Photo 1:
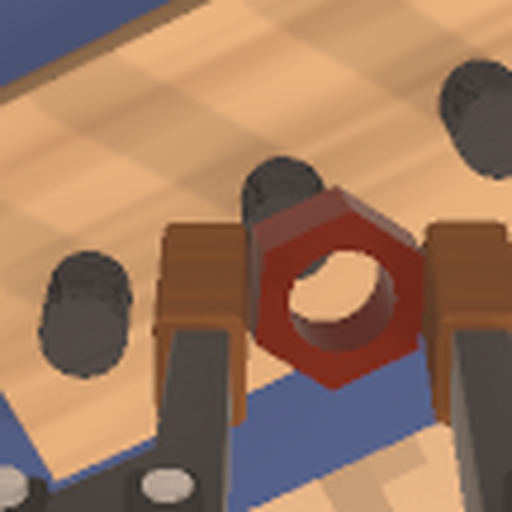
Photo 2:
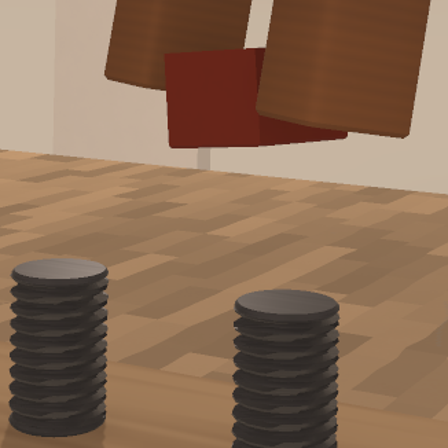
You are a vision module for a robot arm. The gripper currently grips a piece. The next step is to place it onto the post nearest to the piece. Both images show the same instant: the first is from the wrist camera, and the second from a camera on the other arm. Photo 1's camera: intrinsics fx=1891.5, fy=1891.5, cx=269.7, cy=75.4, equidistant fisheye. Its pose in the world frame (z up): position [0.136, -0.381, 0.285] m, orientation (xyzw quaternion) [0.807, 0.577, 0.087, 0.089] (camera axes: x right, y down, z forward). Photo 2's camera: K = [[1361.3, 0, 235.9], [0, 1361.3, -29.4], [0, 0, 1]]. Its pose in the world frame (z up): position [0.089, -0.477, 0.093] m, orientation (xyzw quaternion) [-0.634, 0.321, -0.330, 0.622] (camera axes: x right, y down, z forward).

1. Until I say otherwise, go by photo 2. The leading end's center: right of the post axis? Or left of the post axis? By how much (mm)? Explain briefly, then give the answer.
Leading end at (257, 141), post at (287, 301)
Gap along the axis ≈ 17.3 mm
Pushed straight on, it lands at (254, 296)
Its miss has a component of 33.0 px left
Scale that way ≈ 9.04 px/mm
Offset = 33.0 / 9.04 = 3.7 mm
So: Left, 3.7 mm
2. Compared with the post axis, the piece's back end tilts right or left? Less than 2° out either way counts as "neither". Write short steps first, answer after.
Leading end at (257, 141)
10 mm back along its center line: (252, 51)
If it were straight, that would be at (258, 51)
The difference has a component of 6.8 px left
At about 8.97 px/mm, that's 6.8 / 8.97 = 0.8 mm
Its back end leans asin(0.8 / 10) = 5° that way, so its leading end points right
So: Left
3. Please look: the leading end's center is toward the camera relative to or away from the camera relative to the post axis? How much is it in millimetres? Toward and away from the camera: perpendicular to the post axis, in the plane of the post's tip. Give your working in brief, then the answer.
Photo 2: leading end at (257, 141), post at (287, 301)
Photo 1: leading end at (327, 273), post at (289, 240)
Let g be the gap along the axis, d the offset away from photo 2's camera, and s the offset to the right in photo 2
s ≈ -3.6 mm
In photo 2 it looks 17.2 mm out along the axis: 0.97 g + 0.24 d = 17.2
In photo 1 it looks 3.9 mm across the axis (right is positive): 0.7 d - 0.72 s = 3.9
Solving: g = 17.3 mm, d = 1.9 mm
So: Away, 1.9 mm
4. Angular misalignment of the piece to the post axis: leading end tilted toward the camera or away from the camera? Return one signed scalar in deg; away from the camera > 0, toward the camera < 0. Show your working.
Leading end at (257, 141)
10 mm back along its center line: (252, 51)
If it were straight, that would be at (258, 51)
The difference has a component of 0.5 px away from the camera
At about 0.62 px/mm, that's 0.5 / 0.62 = 0.8 mm
Its back end leans asin(0.8 / 10) = 5° that way, so its leading end points toward the camera
So: -5
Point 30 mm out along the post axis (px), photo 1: (302, 326)
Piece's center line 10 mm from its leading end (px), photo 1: (342, 301)
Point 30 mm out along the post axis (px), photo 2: (292, 28)
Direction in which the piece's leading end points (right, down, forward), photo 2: [0.05, 1.00, -0.07]
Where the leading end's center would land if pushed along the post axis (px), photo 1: (318, 226)
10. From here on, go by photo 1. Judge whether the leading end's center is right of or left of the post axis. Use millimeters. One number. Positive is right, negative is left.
3.9
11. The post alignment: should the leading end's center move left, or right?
Left
